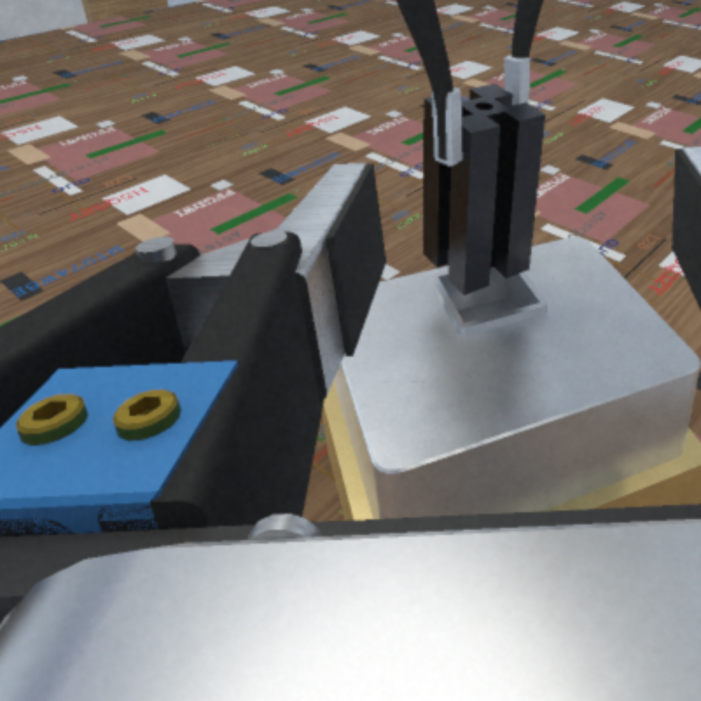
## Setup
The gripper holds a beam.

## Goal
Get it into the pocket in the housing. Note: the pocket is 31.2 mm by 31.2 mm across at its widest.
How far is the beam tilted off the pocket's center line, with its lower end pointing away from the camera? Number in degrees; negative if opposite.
2.0
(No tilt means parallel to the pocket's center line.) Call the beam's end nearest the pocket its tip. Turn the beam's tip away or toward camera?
toward
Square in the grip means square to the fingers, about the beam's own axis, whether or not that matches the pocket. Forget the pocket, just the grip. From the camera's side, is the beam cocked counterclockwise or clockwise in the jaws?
clockwise
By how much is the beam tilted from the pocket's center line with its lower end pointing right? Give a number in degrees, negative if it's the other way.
-3.1
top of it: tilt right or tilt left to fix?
left
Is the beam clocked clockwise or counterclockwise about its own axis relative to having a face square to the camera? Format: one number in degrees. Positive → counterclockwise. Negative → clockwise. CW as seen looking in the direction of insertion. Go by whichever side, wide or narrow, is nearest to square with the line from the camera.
35.3
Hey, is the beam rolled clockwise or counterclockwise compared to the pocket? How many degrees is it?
counterclockwise, 12.6°
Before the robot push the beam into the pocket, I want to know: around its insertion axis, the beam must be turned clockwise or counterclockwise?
Clockwise
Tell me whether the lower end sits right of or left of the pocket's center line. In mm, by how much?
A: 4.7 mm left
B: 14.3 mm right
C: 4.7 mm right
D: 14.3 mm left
A
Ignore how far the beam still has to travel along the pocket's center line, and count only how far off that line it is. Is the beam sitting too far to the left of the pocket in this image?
Yes
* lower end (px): (475, 261)
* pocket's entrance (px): (487, 289)
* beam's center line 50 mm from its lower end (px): (481, 147)
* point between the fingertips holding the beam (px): (484, 140)
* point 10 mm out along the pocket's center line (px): (487, 268)
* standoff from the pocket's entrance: 11.6 mm
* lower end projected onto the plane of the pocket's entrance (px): (476, 285)
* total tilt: 3.7°
